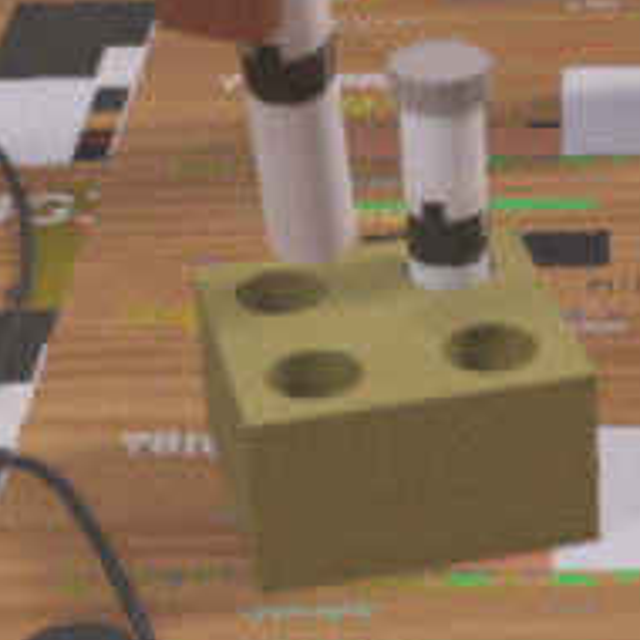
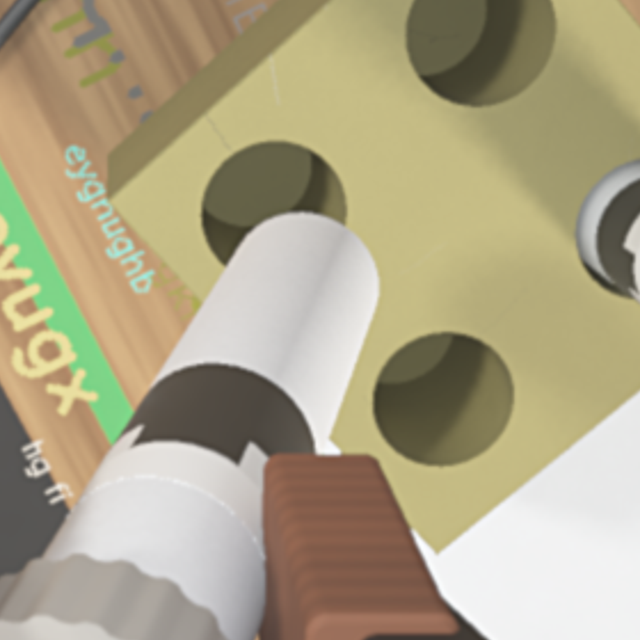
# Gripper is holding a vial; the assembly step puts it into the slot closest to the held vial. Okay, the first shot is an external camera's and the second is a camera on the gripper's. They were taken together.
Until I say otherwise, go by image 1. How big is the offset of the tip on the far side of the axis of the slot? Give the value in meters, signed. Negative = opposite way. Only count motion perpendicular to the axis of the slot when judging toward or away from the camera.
-0.001
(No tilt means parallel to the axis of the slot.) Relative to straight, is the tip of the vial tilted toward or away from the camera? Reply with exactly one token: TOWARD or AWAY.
AWAY
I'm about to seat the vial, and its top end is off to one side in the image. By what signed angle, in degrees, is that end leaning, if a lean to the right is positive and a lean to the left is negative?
-3°
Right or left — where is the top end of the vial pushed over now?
It is pushed over to the left.
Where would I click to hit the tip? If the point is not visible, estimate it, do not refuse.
x=312, y=235
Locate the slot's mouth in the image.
x=314, y=374
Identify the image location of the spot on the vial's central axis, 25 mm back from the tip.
x=300, y=154
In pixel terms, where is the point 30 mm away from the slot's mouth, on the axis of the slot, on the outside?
x=305, y=256
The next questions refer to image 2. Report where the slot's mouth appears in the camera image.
x=273, y=213
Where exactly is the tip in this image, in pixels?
x=305, y=280
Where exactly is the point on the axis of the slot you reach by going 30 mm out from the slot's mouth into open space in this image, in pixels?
x=297, y=258
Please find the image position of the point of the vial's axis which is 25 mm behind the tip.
x=267, y=357
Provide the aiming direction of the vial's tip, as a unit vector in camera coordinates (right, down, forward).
[0.29, -0.35, 0.89]
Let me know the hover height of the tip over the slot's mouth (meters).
0.035
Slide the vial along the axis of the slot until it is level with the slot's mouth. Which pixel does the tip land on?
x=277, y=224
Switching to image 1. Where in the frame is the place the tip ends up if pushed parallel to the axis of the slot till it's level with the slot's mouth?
x=322, y=374
